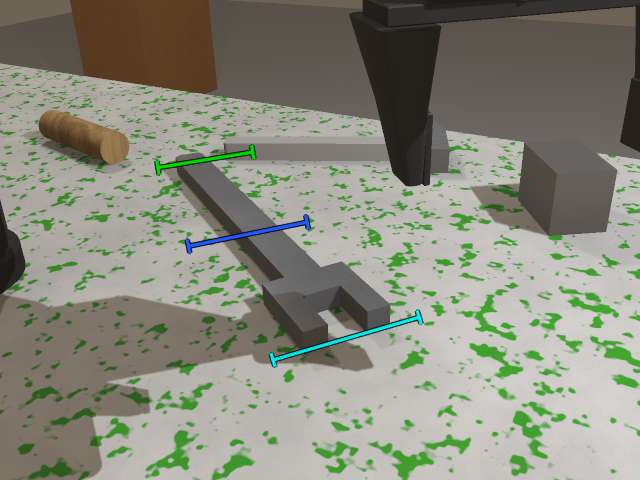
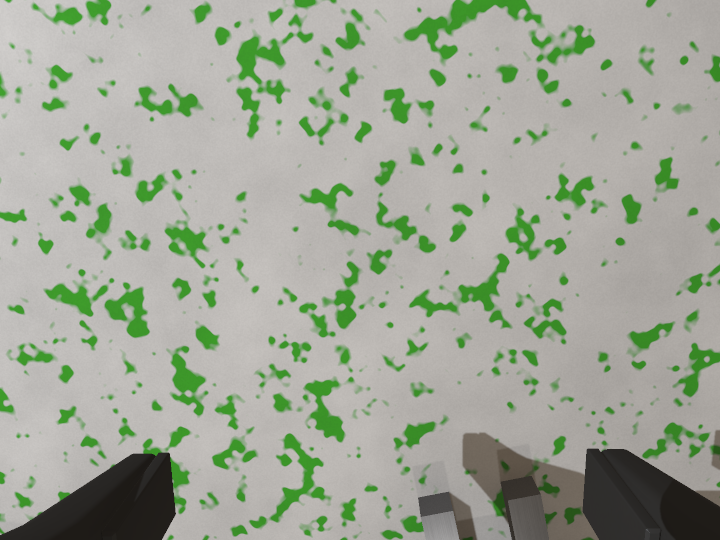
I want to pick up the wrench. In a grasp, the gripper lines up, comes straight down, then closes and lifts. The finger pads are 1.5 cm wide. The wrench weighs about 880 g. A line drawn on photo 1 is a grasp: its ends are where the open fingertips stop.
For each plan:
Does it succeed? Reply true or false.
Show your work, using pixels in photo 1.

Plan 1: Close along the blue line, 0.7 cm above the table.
Open fingertips: (188, 246) and (307, 222)
Way in: clear.
The fingers overlap it by 0.7 cm from their tips.
Width at the pads: 2.4 cm
Once gripped, the pads press on it about 5° from head-on.
Weight: about 880 g
Center of mass: (256, 232), 0.1 cm horizontally from the middle of where it's gripped
The pads can hold that.
Answer: true
